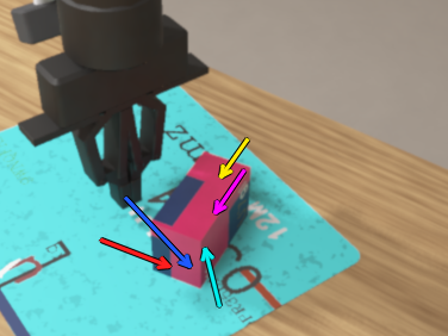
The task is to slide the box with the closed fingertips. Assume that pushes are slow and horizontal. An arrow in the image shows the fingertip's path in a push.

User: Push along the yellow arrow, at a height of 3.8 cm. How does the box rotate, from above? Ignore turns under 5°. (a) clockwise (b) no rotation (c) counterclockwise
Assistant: b
